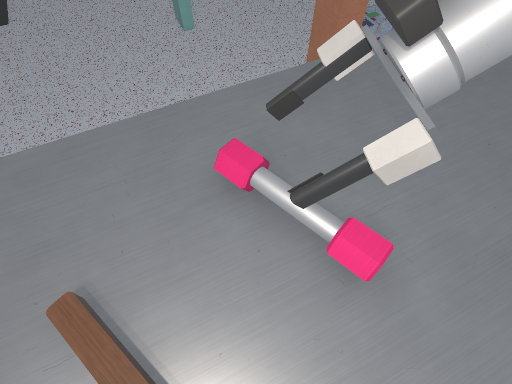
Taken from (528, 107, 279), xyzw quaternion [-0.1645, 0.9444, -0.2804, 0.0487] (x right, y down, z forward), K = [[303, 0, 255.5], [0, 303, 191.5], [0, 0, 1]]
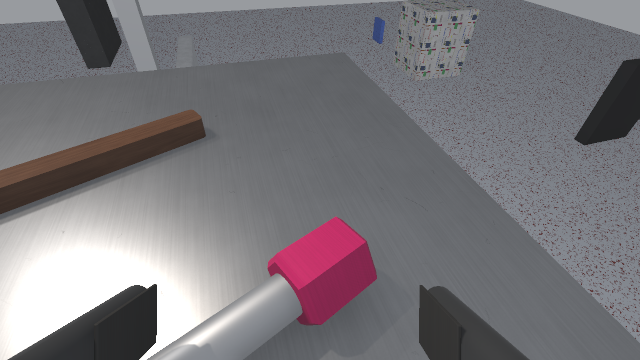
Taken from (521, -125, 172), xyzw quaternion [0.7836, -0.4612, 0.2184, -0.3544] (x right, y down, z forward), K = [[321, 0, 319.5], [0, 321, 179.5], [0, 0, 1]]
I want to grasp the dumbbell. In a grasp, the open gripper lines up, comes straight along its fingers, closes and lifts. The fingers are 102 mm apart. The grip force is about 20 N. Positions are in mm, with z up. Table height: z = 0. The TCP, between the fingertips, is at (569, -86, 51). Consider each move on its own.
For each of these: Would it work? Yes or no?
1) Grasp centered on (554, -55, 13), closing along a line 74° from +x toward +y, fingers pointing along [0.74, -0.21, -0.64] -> Yes
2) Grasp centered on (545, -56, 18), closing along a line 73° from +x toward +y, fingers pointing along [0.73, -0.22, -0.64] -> Yes
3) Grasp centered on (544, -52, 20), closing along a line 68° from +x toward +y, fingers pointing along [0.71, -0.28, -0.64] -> Yes
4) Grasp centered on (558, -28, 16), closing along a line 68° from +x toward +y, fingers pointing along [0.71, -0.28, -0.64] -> Yes
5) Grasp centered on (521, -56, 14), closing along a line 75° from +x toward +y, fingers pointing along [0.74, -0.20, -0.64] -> Yes
